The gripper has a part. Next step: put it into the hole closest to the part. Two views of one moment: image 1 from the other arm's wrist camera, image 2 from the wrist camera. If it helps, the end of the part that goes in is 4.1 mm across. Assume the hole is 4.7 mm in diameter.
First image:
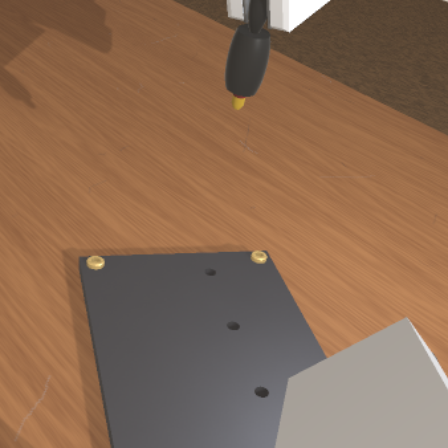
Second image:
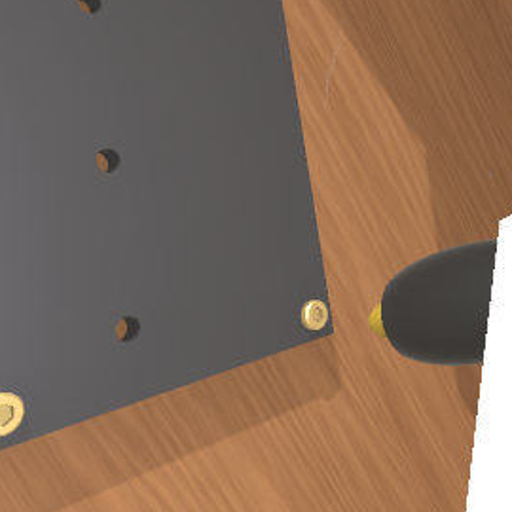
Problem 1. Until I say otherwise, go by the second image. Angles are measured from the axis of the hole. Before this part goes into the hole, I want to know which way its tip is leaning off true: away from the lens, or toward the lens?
Away from the lens
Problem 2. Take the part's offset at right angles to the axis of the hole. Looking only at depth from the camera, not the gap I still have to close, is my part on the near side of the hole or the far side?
It's on the far side.
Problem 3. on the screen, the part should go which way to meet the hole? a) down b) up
a
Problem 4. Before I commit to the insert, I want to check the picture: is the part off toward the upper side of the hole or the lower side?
It's off toward the upper side in the picture.
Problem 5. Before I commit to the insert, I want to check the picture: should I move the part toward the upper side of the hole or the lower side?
Move it toward the lower side in the picture.
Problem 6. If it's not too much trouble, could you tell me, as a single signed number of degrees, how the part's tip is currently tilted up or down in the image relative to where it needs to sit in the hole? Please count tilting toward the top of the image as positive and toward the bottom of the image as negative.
-7°
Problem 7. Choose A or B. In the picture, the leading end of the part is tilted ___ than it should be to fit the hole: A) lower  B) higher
A
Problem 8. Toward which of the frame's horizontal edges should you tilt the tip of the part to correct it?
Toward the top edge
